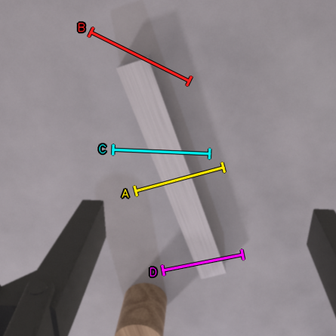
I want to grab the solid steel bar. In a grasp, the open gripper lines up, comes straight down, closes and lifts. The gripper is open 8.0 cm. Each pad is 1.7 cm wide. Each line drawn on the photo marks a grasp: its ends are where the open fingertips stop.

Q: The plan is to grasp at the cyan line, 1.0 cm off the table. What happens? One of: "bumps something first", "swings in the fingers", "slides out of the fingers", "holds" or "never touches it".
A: swings in the fingers
